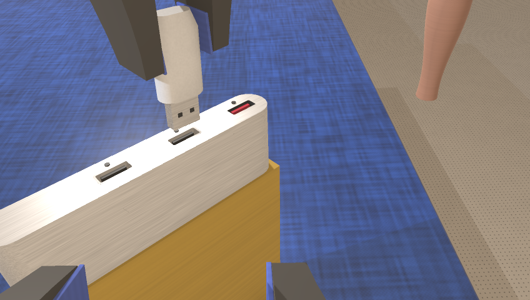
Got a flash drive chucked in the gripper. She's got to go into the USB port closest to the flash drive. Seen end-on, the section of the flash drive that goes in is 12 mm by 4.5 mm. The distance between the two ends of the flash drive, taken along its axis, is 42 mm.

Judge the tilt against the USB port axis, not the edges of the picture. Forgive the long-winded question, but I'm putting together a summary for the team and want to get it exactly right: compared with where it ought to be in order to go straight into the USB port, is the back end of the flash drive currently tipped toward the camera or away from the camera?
Away
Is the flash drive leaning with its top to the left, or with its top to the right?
Top to the right
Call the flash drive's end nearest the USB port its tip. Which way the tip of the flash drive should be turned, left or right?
It should be turned to the right.
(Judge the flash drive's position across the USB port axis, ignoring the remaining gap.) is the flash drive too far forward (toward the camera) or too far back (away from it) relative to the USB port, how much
too far forward, 2 mm
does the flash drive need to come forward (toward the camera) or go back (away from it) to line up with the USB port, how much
back, 2 mm
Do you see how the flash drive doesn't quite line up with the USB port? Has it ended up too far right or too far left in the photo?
It's ended up too far right.
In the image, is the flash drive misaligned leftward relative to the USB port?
No
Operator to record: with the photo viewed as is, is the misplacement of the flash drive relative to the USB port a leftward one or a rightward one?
Rightward
